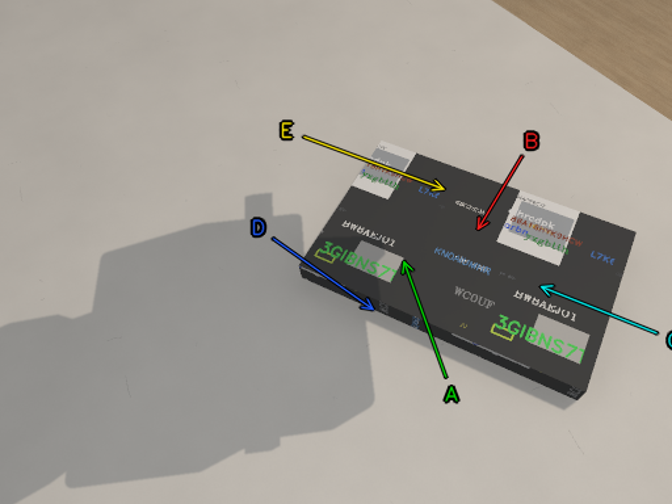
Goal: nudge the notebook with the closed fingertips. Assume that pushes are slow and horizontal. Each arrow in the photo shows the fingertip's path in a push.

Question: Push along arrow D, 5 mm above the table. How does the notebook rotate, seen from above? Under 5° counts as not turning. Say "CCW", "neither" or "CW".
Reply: CCW
